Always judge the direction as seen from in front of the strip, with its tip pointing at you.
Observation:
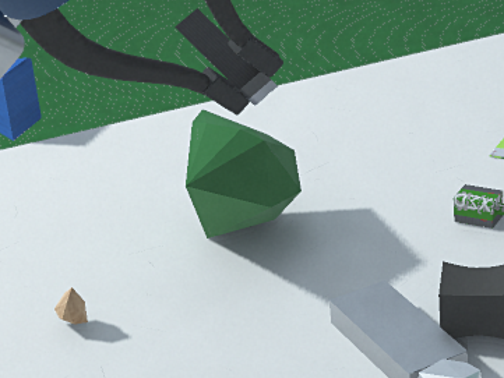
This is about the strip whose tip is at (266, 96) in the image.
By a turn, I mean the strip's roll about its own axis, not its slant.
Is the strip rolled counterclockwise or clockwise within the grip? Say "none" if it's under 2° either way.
Clockwise
